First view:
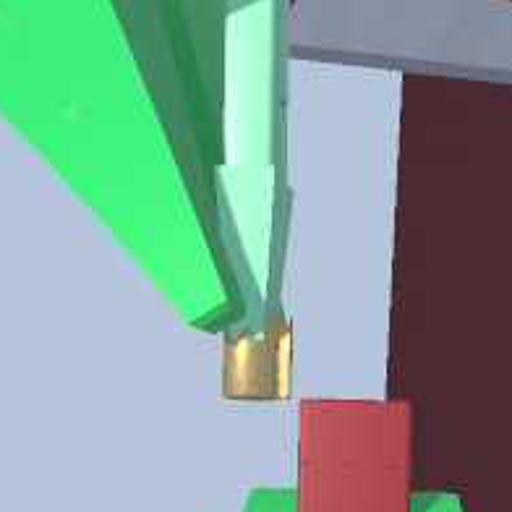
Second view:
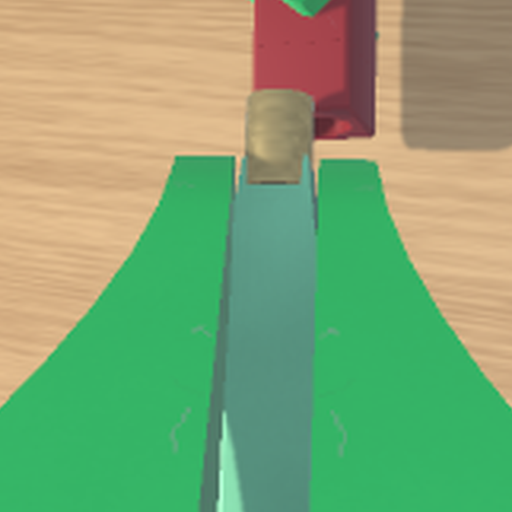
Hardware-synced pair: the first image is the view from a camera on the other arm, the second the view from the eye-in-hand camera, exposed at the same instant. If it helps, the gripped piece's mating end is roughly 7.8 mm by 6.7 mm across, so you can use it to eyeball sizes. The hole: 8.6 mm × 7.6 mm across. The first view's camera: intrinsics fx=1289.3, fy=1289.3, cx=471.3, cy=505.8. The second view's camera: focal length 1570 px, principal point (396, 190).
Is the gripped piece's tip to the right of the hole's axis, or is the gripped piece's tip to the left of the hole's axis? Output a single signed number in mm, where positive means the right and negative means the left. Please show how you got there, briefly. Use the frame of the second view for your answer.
Tip at (280, 97), hole at (315, 126)
Gap along the axis ≈ 0.2 mm
Pushed straight in, it lands at (280, 96)
Its miss has a component of 35.3 px to the left
Scale that way ≈ 9.73 px/mm
Offset = 35.3 / 9.73 = 3.6 mm
Answer: -3.6
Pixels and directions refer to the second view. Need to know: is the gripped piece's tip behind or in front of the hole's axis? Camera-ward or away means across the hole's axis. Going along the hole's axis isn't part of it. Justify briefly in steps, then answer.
The second view: tip at (280, 97), hole at (315, 126)
The first view: tip at (251, 398), hole at (357, 403)
Let g be the gap along the axis, d the offset away from the second view's camera, and s the offset to the right in the second view
s ≈ -3.6 mm
In the second view it looks -2.8 mm out along the axis: 0.97 g + 0.25 d = -2.8
In the first view it looks -12.2 mm across the axis (right is positive): 0.95 d + 0.3 s = -12.2
Solving: g = 0.1 mm, d = -11.7 mm
Answer: In front
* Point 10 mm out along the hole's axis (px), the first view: (359, 317)
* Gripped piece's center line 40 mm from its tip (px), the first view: (257, 53)
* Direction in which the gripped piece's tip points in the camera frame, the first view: [-0.02, 1.00, -0.01]
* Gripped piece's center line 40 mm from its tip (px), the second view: (268, 509)
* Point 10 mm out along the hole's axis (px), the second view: (313, 218)
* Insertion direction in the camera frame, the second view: [0.00, -0.98, 0.21]
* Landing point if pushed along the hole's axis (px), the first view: (251, 399)
